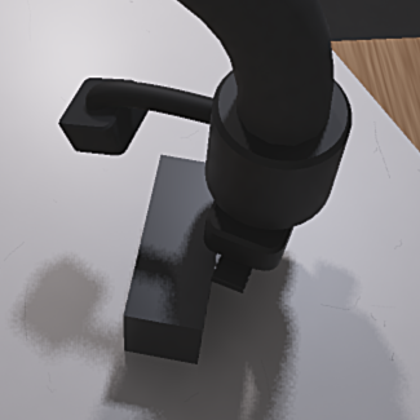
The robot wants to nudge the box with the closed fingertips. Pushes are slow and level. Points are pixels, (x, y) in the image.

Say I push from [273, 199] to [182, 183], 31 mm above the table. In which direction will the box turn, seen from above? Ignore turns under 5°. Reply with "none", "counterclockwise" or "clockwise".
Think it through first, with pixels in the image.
In the image, it goes mostly left.
The center of mass is at [178, 257]. Projected to the push's height, it's at [179, 251].
The push's line passes above the center of mass.
Pushing left, above the center of mass, turns it counterclockwise.
Answer: counterclockwise
